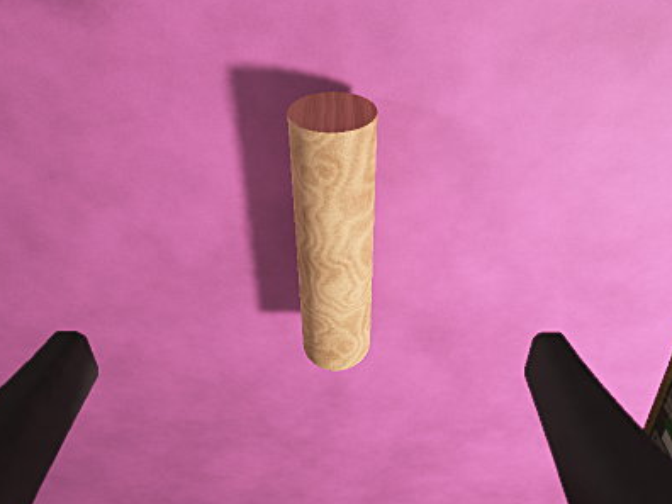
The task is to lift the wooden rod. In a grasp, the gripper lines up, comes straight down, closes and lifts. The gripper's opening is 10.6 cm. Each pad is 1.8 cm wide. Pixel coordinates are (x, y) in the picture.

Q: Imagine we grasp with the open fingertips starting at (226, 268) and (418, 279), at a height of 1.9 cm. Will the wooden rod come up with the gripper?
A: Yes
